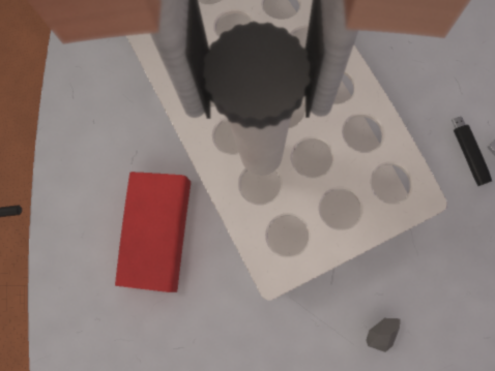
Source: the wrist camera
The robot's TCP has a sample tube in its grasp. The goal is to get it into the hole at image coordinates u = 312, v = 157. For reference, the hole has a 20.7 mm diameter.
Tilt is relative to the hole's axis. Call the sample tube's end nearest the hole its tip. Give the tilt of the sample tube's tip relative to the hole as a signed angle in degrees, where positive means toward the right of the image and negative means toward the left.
-3°
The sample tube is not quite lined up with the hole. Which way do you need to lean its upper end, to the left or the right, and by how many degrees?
To the left, 3°
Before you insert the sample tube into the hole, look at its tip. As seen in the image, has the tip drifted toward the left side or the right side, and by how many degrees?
The left side, 3 degrees
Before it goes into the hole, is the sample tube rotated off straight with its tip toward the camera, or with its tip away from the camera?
It's rotated with its tip away from the camera.
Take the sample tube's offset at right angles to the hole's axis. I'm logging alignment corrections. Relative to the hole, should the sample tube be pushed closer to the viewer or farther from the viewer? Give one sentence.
It should be pushed farther from the viewer.
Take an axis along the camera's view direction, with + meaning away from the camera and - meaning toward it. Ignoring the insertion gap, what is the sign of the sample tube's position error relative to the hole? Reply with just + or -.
-
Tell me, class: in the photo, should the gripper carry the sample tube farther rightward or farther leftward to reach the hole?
It should carry it farther rightward.
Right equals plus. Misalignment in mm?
-25.0 mm
